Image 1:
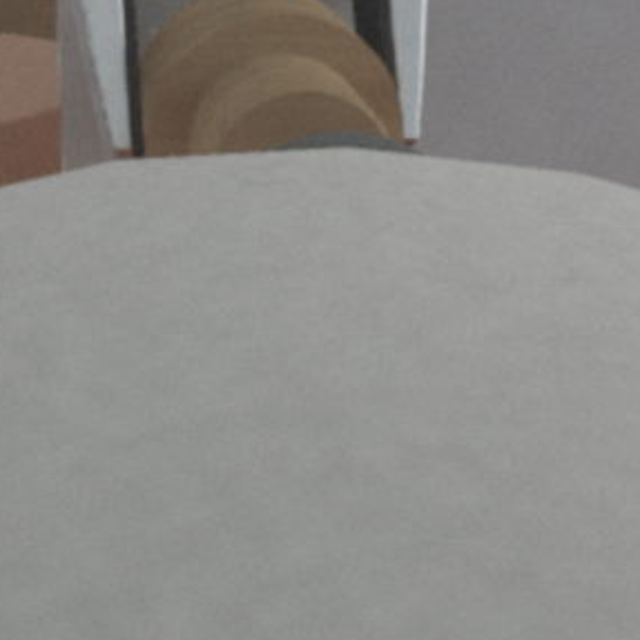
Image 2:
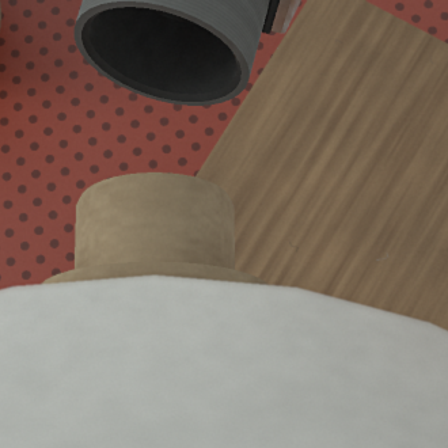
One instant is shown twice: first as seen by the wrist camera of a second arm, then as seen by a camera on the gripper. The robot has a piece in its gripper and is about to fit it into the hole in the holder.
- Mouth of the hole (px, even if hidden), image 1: (344, 266)
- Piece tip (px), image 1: (302, 181)
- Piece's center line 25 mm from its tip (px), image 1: (265, 120)
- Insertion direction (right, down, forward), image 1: [-0.03, 0.34, -0.94]
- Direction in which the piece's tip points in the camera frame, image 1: [0.23, 0.38, -0.90]
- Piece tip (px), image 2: (154, 203)
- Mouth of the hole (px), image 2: (160, 59)
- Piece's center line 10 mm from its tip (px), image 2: (154, 264)
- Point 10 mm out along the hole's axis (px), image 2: (144, 114)
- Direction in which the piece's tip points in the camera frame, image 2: [0.01, -0.98, 0.21]
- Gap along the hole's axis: 25 mm
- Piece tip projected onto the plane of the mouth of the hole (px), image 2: (194, 62)
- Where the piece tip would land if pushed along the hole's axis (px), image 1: (292, 252)
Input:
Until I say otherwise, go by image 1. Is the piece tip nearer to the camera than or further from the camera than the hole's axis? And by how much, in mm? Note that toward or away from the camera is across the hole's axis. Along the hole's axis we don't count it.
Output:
Nearer, 1 mm
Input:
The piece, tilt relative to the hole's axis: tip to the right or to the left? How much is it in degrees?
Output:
Right, 15°
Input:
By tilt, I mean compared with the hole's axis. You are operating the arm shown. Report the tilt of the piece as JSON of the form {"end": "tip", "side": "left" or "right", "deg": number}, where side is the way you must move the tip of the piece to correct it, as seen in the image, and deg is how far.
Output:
{"end": "tip", "side": "left", "deg": 15}
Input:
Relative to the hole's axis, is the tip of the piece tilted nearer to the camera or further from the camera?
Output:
Further
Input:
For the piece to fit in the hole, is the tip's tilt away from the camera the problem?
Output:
Yes
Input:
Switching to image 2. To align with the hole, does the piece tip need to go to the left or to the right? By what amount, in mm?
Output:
Left, 5 mm
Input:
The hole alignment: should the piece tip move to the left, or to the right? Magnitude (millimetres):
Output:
Left, 5 mm
